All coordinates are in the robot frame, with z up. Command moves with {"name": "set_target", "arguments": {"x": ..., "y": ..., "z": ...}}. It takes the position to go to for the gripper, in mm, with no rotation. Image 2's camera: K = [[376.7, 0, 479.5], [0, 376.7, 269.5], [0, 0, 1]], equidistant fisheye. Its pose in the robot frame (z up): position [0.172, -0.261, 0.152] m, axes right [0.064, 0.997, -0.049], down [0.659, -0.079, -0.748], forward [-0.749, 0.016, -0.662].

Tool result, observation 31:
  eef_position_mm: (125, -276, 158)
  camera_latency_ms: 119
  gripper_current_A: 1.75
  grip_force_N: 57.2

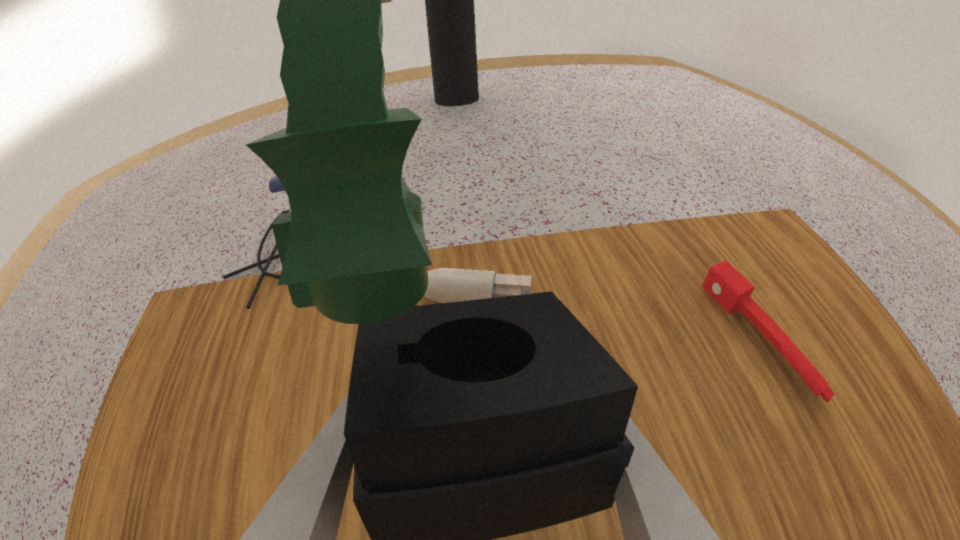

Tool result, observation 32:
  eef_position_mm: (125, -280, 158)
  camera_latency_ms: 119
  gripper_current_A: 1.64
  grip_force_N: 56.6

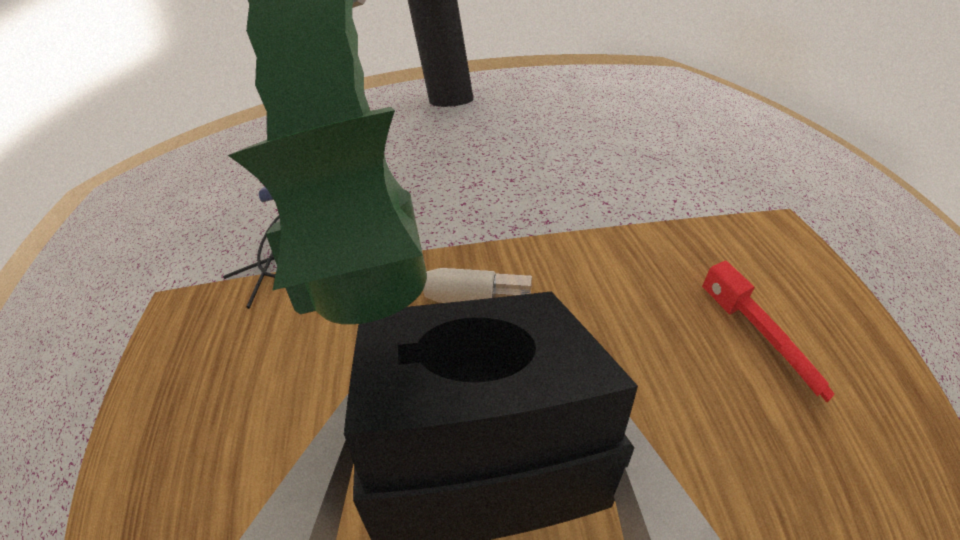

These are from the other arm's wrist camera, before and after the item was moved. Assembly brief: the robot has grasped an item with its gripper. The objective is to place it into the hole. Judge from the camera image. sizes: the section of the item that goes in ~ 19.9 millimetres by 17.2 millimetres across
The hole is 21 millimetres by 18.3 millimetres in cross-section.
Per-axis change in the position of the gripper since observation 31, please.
(0, -4, 0)
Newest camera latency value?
119 ms
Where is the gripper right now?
(125, -280, 158)
